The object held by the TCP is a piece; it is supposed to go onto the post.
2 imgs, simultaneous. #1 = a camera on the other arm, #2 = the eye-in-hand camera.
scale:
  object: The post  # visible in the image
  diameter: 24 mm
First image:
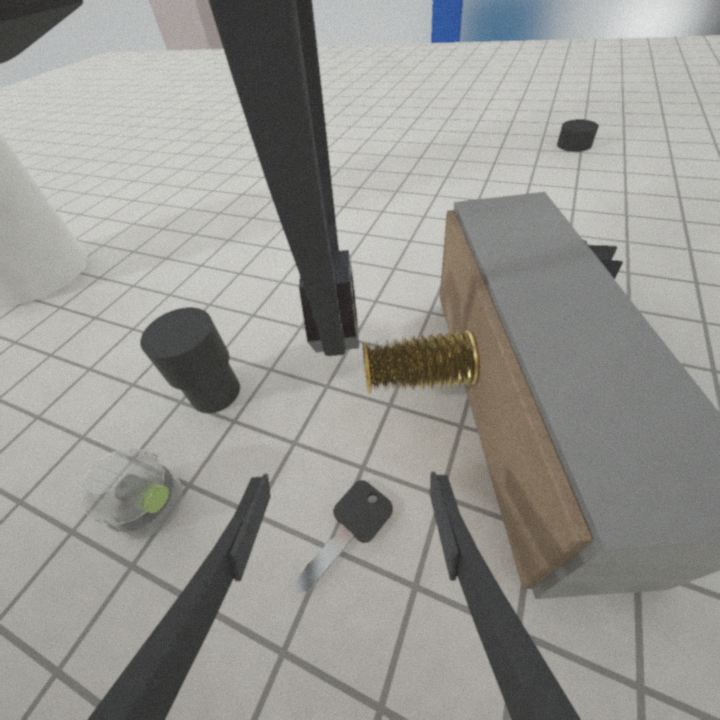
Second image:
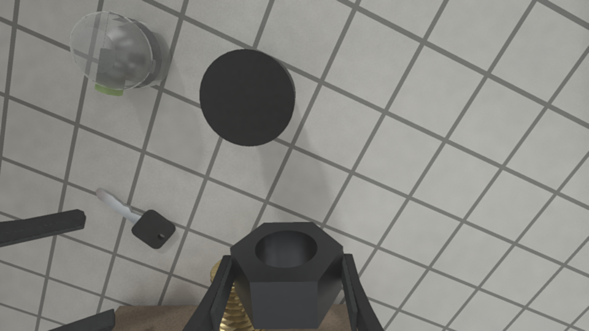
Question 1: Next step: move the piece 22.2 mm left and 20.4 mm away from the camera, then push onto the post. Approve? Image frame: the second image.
Yes. It's already straight, so go ahead.

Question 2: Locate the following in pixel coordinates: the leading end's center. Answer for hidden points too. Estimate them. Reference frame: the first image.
(354, 301)

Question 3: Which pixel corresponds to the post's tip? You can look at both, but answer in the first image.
(364, 367)

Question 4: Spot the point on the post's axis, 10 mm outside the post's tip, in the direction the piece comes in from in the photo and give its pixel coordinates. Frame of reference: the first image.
(341, 369)

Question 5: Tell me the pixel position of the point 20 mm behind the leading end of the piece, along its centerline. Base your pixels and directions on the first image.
(309, 305)

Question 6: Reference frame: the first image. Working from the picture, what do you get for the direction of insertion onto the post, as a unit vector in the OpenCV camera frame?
[0.99, -0.10, -0.04]

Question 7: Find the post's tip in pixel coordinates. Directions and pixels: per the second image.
(235, 268)

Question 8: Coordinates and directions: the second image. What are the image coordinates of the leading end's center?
(288, 289)

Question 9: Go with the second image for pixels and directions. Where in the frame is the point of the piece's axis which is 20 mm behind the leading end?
(286, 248)

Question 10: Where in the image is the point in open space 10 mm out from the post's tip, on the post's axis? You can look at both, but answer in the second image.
(233, 250)

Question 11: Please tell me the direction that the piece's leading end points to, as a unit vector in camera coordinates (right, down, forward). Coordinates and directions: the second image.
[0.03, 0.95, 0.32]

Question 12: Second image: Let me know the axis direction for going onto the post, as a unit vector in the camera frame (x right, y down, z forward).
[0.03, 0.95, 0.32]

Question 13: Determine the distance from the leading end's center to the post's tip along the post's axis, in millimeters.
1.8 mm

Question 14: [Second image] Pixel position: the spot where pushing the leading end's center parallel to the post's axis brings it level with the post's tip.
(288, 292)

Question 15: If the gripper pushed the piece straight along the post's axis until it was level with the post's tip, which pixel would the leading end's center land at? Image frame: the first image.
(358, 300)
